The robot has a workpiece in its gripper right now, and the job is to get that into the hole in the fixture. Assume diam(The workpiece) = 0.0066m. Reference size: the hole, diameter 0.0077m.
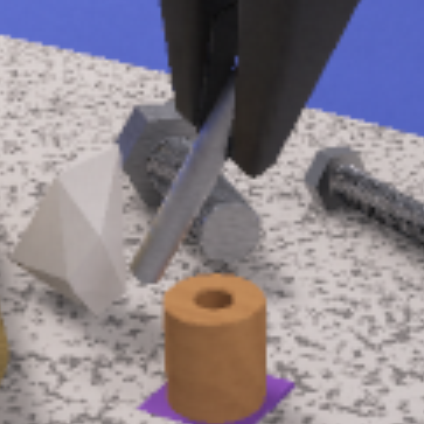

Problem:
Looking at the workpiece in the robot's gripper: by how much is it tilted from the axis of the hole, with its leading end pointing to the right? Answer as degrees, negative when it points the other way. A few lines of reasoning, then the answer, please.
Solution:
Leading end at (145,271)
30 mm back along its center line: (206,159)
If it were straight, that would be at (138,126)
The difference has a component of 66.8 px to the right
At about 5.6 px/mm, that's 66.8 / 5.6 = 11.9 mm
Its back end leans asin(11.9 / 30) = 23° that way, so its leading end points to the left
So: -23

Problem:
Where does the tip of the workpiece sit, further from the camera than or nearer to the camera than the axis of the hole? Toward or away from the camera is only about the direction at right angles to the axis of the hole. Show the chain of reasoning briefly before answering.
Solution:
Leading end at (145,271), hole at (214,298)
Gap along the axis ≈ 9.4 mm
Pushed straight in, it lands at (147,314)
Its miss has a component of 13.7 px nearer to the camera
Scale that way ≈ 2.58 px/mm
Offset = 13.7 / 2.58 = 5.3 mm
So: Nearer

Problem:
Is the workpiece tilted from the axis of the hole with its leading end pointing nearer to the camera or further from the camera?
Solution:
Further

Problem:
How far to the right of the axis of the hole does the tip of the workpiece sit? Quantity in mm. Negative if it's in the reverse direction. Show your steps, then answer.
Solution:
Leading end at (145,271), hole at (214,298)
Gap along the axis ≈ 9.4 mm
Pushed straight in, it lands at (147,314)
Its miss has a component of 66.8 px to the left
Scale that way ≈ 5.13 px/mm
Offset = 66.8 / 5.13 = 13.0 mm
So: -13.0

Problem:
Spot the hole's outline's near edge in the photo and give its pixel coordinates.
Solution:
(214,307)

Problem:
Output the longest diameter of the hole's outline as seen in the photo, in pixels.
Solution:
39 px

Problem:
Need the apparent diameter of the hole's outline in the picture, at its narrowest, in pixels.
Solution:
19 px

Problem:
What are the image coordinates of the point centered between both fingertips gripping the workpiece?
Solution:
(224,136)

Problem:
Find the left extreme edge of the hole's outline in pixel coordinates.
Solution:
(194,298)

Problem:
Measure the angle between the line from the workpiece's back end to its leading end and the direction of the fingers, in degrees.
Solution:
25°

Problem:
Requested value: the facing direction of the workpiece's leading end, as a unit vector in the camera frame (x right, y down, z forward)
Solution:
[-0.35, 0.62, 0.70]

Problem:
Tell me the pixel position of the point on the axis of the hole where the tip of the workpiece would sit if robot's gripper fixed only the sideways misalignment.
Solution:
(213,255)
